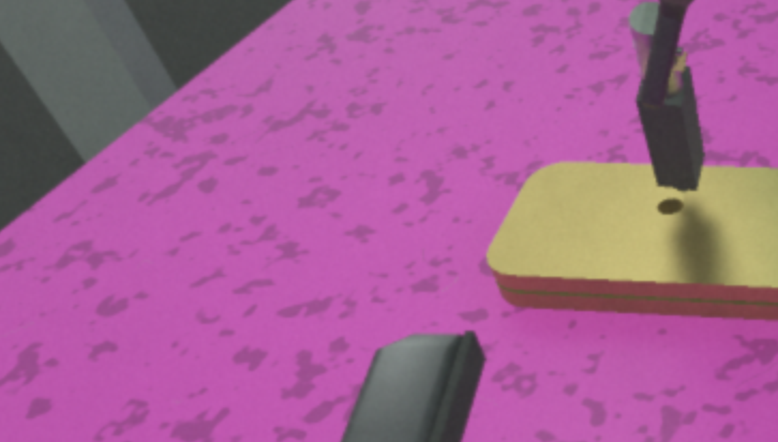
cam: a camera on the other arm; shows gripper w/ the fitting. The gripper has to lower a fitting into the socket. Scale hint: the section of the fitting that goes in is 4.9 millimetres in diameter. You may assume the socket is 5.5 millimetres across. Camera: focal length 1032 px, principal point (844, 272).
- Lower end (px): (683, 183)
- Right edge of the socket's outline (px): (683, 203)
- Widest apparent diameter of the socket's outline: 27 px
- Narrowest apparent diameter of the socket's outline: 16 px
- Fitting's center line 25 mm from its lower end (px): (670, 116)
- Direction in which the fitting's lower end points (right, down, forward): [-0.04, 0.43, 0.90]
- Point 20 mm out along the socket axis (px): (652, 127)
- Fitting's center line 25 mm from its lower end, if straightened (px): (662, 81)
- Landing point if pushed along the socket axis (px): (686, 193)
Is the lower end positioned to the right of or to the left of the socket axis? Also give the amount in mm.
3.8 mm right
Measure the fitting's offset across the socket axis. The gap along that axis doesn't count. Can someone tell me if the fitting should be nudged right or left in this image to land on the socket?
It should be nudged left.
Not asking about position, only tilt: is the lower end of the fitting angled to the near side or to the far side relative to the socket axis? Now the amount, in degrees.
22° to the far side
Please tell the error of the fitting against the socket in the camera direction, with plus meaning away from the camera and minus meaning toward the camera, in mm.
+3.1 mm
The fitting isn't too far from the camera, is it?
Yes, it is.
